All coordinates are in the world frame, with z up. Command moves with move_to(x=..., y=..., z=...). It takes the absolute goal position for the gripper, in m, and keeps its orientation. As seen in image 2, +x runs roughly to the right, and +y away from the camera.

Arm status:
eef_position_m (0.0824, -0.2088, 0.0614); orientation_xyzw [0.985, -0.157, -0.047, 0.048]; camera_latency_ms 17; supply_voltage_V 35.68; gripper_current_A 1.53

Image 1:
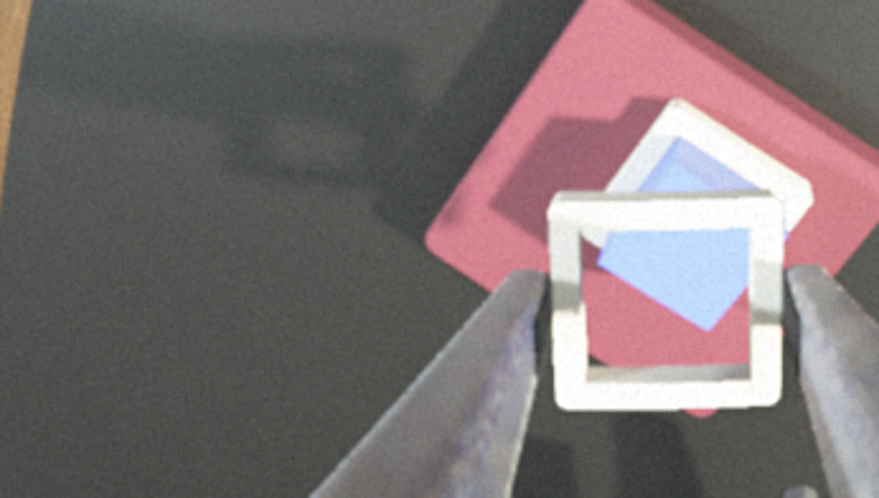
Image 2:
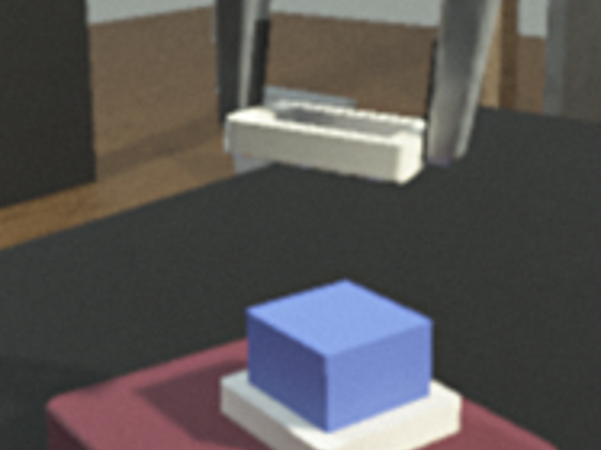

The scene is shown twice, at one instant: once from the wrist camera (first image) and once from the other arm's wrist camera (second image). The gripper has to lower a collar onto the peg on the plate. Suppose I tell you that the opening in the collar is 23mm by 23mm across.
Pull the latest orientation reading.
[0.985, -0.157, -0.047, 0.048]

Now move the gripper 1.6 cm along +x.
move_to(x=0.0984, y=-0.2088, z=0.0614)
